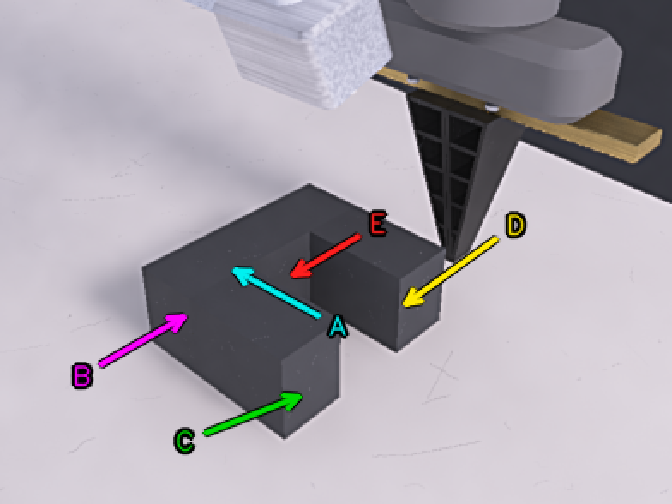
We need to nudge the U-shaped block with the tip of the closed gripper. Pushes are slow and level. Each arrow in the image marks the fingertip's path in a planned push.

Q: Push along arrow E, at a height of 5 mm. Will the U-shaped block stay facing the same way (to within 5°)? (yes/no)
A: no
